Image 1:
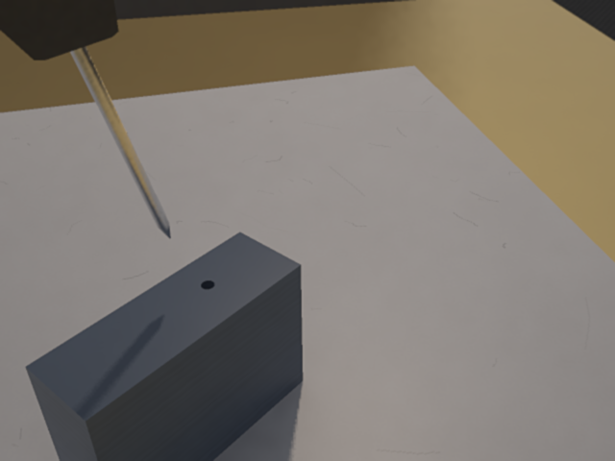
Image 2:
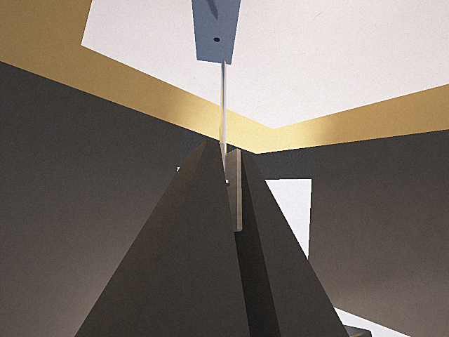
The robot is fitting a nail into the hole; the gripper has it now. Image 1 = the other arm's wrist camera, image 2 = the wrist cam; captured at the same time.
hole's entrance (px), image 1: (207, 284)
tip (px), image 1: (170, 238)
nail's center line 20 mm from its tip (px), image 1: (127, 150)
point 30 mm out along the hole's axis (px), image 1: (190, 148)
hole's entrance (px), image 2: (216, 39)
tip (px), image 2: (223, 59)
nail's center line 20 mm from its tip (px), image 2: (223, 98)
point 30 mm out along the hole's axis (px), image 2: (208, 103)
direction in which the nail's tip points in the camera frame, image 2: [0.01, -0.93, 0.38]
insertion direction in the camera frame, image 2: [0.11, -0.98, 0.17]
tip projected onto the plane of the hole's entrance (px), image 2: (226, 34)
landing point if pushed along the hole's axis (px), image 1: (177, 286)

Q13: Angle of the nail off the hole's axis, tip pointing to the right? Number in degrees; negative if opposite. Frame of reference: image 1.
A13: 13

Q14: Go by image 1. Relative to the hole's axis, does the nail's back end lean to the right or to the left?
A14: left

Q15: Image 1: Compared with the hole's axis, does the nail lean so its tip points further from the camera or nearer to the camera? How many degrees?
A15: 4 deg further
